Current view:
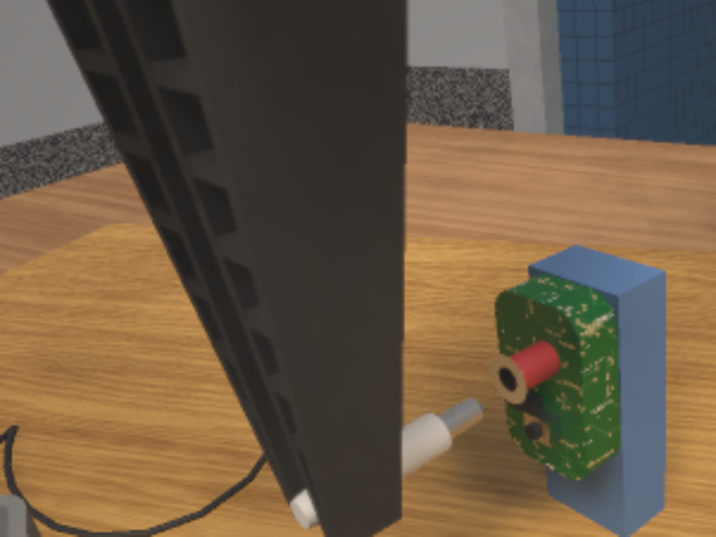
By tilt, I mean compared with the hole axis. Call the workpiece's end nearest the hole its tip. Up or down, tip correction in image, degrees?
Down 2°
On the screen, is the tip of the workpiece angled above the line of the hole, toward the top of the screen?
Yes
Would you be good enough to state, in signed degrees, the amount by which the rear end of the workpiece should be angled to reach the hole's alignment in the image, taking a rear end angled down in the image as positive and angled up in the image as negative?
-2°
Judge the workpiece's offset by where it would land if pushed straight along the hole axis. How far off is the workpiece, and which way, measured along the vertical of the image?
2.2 mm toward the bottom
